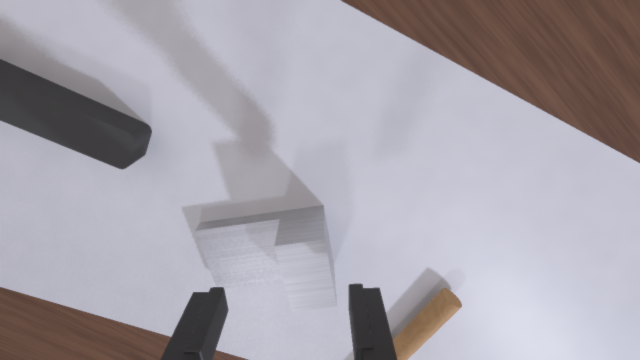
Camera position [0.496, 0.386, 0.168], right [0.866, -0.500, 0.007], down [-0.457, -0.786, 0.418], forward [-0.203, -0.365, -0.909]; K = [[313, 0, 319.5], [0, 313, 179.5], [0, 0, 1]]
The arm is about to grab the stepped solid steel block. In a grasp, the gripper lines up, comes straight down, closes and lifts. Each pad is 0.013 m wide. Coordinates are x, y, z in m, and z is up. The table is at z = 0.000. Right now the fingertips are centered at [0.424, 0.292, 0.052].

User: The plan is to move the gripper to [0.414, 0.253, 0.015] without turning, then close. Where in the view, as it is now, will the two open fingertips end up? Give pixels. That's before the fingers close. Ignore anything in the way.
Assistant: [265, 299] and [357, 297]

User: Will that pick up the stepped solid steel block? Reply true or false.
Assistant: false

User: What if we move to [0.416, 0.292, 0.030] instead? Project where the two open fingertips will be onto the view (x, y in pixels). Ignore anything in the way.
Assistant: [225, 273] and [332, 271]

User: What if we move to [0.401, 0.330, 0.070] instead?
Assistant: [113, 292] and [259, 289]
